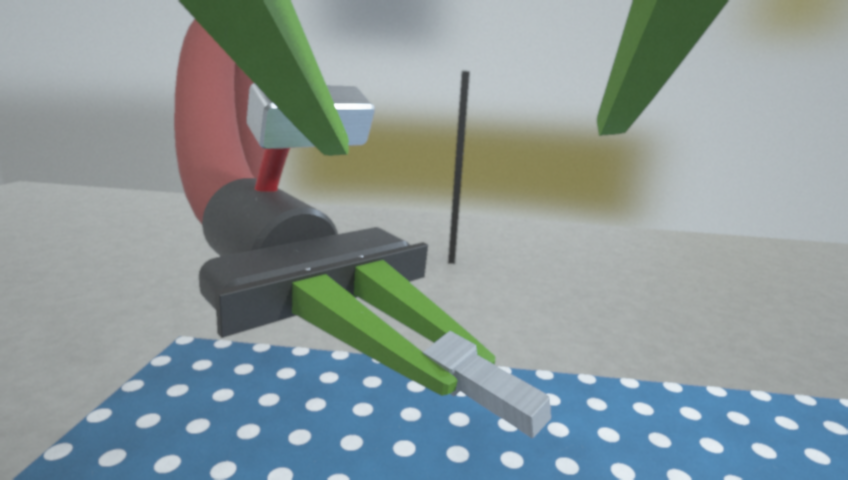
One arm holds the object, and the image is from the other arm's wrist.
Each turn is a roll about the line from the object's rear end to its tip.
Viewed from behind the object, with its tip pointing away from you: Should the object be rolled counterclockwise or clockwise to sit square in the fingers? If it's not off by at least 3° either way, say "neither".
Counterclockwise
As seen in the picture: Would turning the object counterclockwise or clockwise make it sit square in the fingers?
Clockwise
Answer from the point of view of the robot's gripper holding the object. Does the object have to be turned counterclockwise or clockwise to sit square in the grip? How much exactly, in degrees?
Counterclockwise, 17°
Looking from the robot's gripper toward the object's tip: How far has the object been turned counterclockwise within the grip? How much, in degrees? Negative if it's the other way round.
-17
